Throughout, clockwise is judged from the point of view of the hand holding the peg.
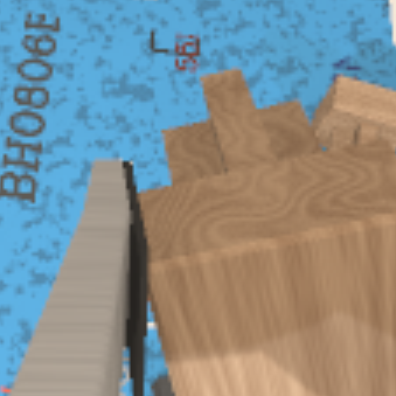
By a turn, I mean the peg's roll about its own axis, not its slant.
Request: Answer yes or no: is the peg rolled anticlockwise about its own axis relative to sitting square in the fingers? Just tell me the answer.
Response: Yes
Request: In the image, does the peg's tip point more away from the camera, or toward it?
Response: Away
